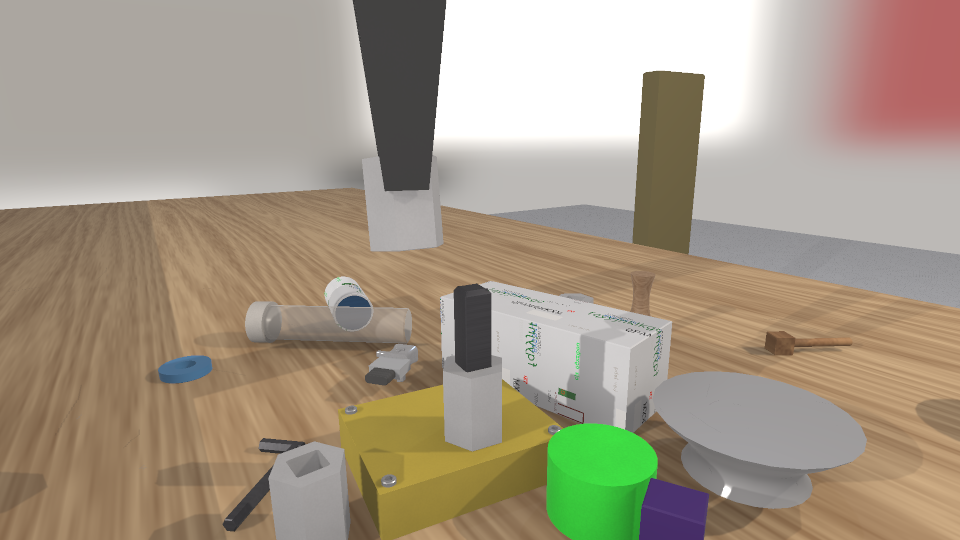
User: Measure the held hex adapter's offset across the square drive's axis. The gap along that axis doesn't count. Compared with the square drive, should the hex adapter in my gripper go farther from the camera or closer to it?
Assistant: It should go farther from the camera.
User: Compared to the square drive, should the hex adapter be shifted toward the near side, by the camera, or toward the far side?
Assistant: Toward the far side, 13.1 mm.
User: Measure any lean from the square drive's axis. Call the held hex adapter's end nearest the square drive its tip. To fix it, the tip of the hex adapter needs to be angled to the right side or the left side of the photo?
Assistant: It needs to be angled to the left side.
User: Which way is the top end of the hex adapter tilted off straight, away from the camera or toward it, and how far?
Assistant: Away from the camera, 7.1 degrees
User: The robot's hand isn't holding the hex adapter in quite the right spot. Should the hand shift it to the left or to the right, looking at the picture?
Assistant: It should shift it to the right.
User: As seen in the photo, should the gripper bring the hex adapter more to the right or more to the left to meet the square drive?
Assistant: It should bring it more to the right.
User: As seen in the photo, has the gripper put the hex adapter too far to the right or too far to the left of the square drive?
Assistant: It has put it too far to the left.
